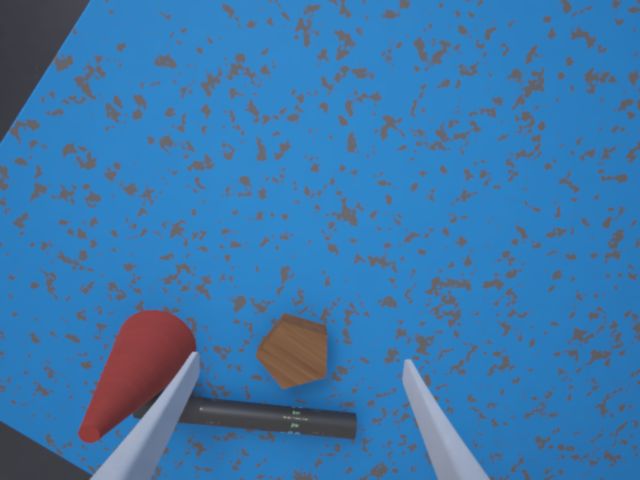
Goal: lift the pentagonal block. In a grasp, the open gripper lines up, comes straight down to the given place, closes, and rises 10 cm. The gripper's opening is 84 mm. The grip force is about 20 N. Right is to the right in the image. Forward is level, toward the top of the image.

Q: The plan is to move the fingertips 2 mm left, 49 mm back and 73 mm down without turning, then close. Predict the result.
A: It's held firmly, and lifts cleanly.

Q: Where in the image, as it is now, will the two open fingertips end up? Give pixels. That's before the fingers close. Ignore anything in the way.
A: (235, 366) and (368, 370)

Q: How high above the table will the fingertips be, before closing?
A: 8 mm

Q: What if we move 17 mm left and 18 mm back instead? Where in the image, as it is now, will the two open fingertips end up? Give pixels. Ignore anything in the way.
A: (162, 401) and (362, 407)
